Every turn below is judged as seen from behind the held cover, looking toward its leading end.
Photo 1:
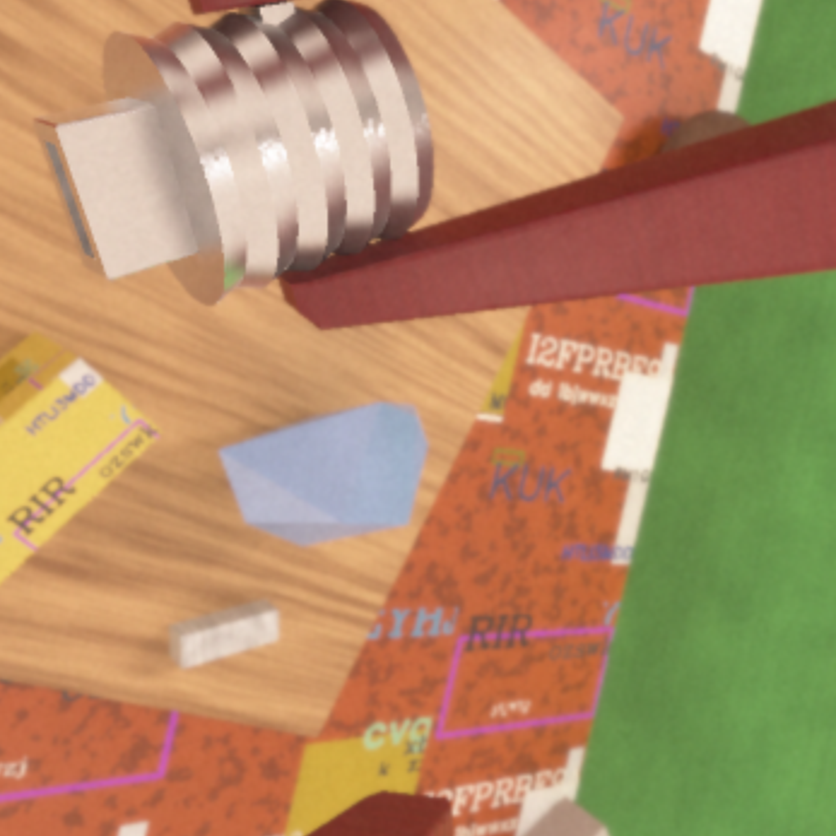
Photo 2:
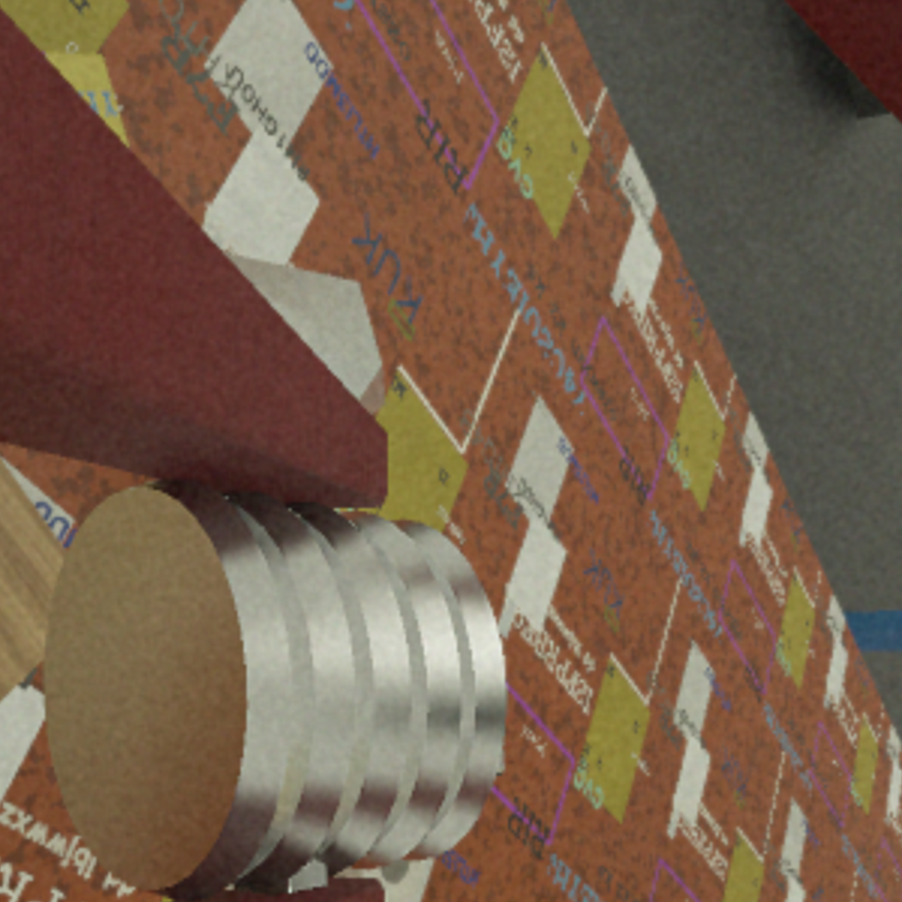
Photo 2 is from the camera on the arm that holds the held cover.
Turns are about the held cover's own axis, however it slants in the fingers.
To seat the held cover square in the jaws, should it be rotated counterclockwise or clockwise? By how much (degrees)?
6.8° clockwise
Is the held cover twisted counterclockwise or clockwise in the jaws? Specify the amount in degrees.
6.8° counterclockwise
